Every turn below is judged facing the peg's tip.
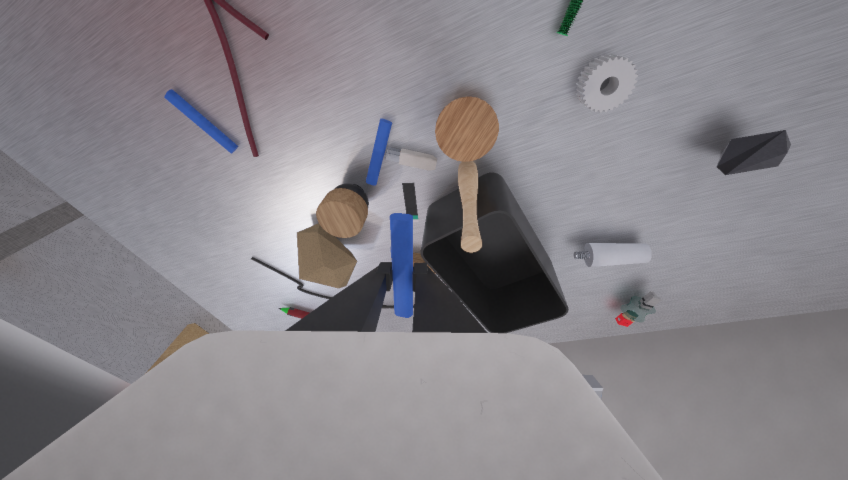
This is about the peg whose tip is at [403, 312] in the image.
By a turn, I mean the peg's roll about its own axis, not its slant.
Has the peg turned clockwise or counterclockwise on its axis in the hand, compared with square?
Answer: counterclockwise
